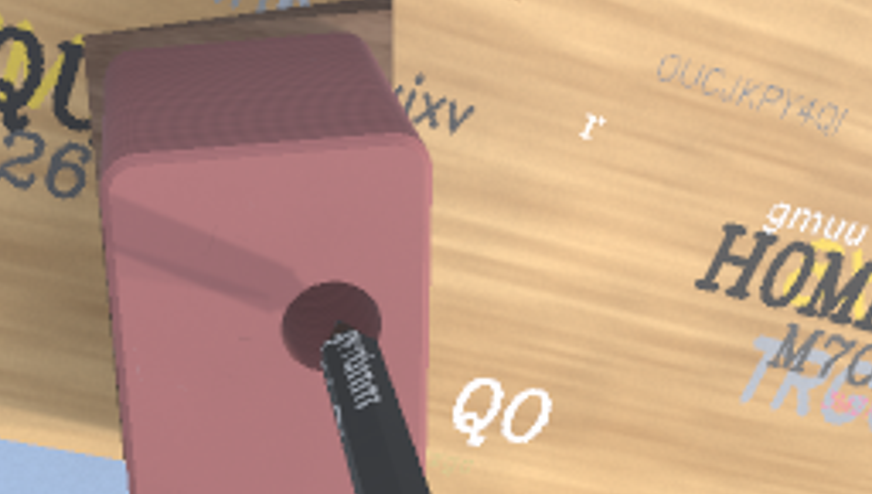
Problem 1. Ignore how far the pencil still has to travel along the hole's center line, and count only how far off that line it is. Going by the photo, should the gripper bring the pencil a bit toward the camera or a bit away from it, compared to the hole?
A bit away from the camera, 1.7 mm.
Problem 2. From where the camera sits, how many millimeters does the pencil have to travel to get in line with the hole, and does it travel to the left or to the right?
1.2 mm, to the left
